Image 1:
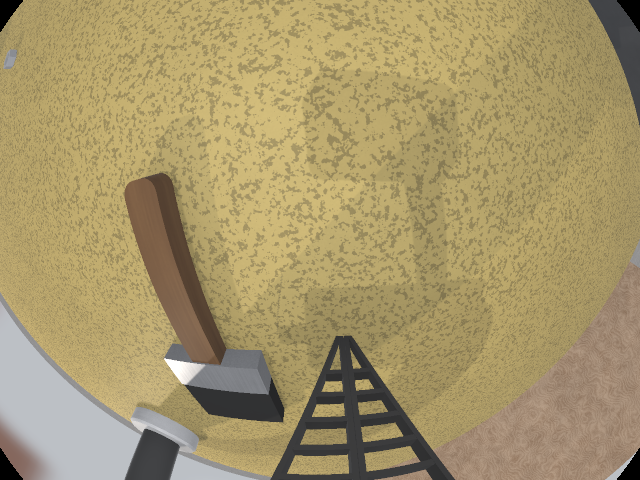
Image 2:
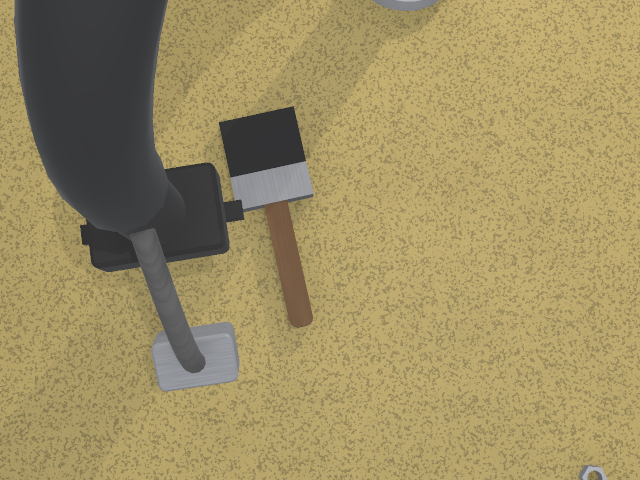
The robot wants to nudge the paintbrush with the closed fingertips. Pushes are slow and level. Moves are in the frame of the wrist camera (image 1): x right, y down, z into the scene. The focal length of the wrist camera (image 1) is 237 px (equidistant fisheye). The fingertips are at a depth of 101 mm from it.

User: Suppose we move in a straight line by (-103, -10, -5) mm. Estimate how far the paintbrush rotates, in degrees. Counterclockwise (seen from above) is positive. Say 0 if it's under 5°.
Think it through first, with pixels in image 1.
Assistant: The push goes from (343, 339) to (142, 307).
In image 1, it goes mostly left.
The center of mass is at (213, 363).
The push's line passes above the center of mass.
Pushing left, above the center of mass, turns it counterclockwise.
Answer: 30

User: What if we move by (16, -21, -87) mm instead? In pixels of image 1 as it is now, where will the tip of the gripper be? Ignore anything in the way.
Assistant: (527, 428)

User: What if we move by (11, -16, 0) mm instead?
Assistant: (369, 305)

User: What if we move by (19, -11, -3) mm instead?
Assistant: (386, 317)

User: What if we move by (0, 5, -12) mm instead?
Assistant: (345, 361)

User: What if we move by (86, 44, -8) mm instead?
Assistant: (486, 393)
